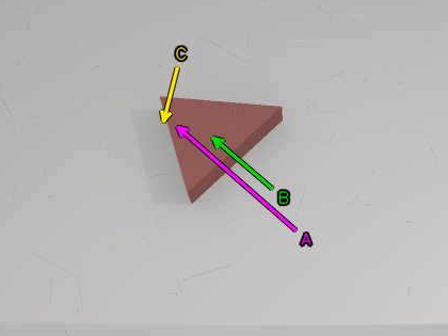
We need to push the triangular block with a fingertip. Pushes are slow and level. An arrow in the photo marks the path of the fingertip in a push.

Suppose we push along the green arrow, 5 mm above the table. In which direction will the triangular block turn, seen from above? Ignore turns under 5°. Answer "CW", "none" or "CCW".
none
